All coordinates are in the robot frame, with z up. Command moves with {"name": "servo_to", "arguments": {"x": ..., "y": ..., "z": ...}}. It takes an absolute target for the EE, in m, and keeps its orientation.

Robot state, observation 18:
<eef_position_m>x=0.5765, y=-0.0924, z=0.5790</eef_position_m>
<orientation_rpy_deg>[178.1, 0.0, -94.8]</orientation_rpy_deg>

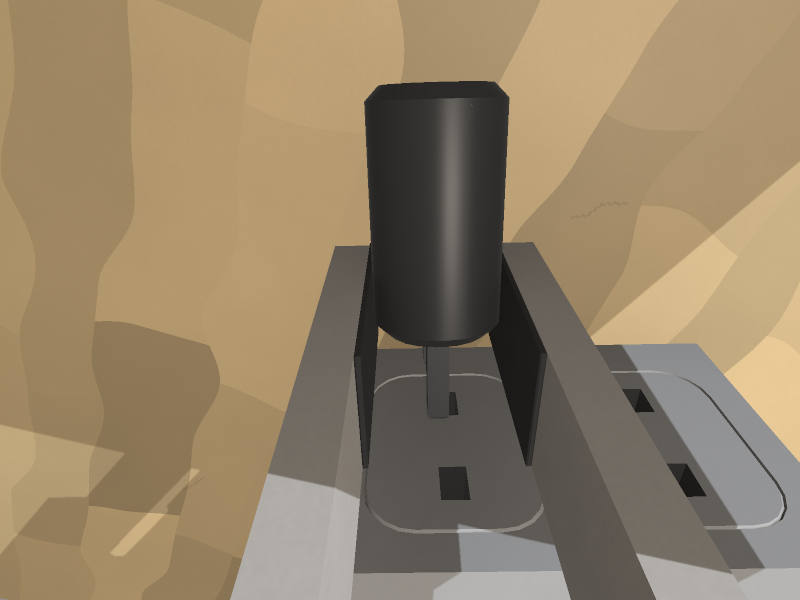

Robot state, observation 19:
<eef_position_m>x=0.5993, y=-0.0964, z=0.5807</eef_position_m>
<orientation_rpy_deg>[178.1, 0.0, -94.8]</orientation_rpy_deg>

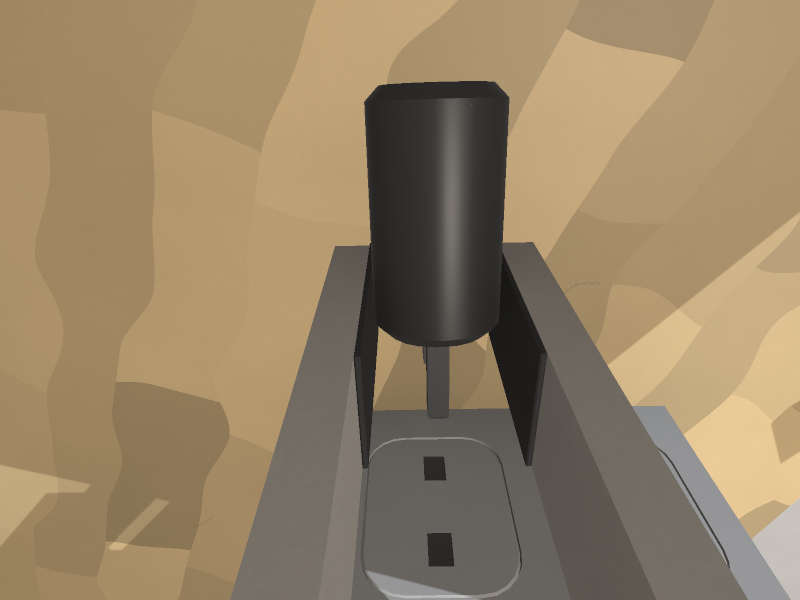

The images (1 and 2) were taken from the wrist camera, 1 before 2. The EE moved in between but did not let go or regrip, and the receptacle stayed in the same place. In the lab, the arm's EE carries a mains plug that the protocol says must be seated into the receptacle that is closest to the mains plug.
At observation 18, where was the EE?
x=0.5765, y=-0.0924, z=0.5790

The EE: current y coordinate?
-0.0964
